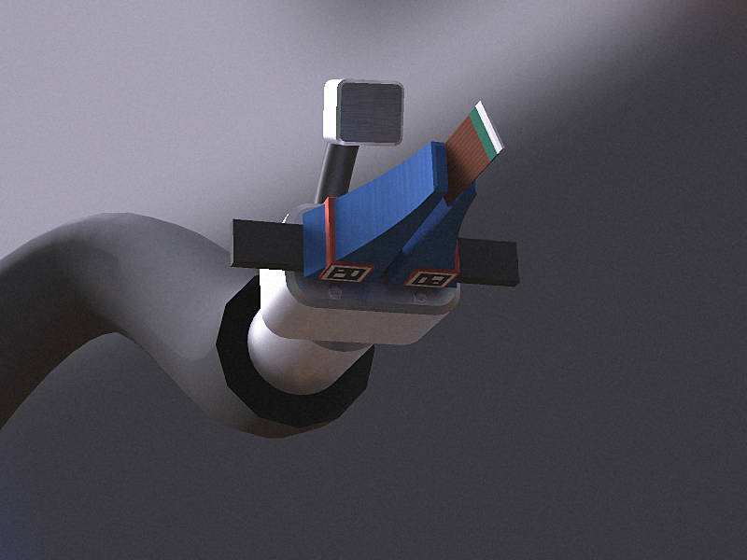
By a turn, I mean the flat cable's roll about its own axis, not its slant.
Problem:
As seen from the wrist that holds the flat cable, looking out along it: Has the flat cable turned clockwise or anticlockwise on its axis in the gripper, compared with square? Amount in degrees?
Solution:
22° clockwise
